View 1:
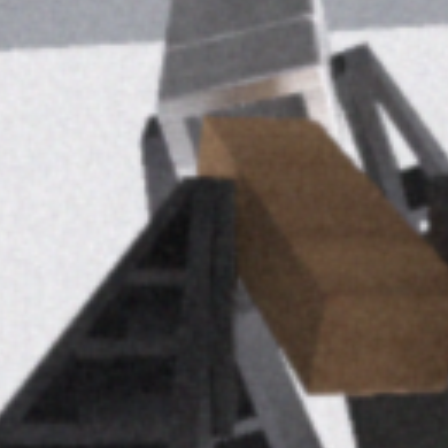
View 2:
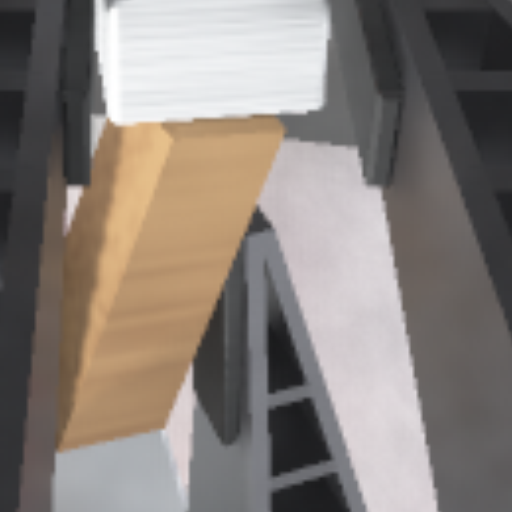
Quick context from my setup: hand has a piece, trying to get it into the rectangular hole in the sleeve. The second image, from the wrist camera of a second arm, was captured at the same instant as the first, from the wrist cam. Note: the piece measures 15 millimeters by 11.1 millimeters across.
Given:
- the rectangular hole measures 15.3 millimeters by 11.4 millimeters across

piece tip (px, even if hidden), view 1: x=252, y=155
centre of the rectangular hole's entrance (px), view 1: x=253, y=143
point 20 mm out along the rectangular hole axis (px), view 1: x=254, y=230
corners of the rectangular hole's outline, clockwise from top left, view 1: x=184, y=119, x=301, y=92, x=321, y=167, x=208, y=192
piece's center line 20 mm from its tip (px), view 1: x=304, y=227
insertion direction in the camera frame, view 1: [0.00, -0.55, 0.83]
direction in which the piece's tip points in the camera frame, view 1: [-0.29, -0.46, 0.84]
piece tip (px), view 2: x=206, y=96
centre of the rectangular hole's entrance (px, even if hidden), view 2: x=205, y=73
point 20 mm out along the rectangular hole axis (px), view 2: x=203, y=227
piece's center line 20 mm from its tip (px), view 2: x=151, y=243
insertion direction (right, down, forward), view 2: [-0.01, -0.90, -0.43]
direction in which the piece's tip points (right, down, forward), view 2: [0.29, -0.87, -0.40]
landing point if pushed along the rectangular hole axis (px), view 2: x=206, y=72
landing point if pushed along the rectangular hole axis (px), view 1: x=252, y=143
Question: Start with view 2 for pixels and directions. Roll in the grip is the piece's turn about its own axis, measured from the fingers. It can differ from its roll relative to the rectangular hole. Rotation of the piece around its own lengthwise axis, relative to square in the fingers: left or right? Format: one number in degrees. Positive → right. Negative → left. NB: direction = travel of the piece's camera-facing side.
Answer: 10
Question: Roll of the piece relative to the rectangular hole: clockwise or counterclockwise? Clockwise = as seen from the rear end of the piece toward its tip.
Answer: clockwise
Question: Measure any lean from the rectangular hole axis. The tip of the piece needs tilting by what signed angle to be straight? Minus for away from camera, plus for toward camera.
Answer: +2°
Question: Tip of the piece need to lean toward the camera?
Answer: Yes
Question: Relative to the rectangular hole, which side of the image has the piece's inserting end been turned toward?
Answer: Right
